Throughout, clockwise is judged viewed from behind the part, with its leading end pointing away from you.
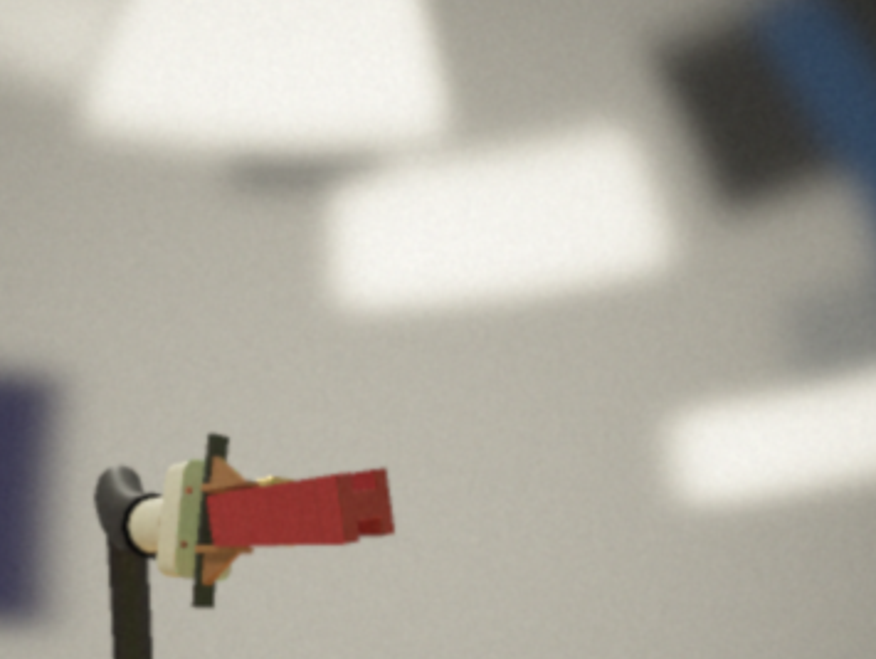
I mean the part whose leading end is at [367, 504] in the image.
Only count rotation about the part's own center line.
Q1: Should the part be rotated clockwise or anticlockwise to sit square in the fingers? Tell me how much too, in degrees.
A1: 15° anticlockwise
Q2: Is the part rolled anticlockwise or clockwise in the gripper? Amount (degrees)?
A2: 15° clockwise
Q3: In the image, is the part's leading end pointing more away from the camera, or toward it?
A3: Toward
